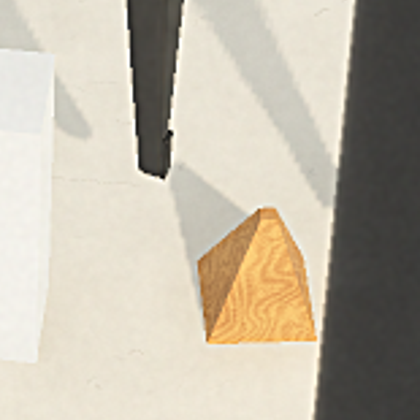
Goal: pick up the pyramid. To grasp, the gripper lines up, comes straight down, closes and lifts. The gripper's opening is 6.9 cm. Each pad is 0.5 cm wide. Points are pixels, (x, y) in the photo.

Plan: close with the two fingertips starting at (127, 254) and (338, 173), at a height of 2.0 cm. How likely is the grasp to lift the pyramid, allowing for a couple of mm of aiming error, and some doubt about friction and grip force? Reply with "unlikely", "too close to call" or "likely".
unlikely
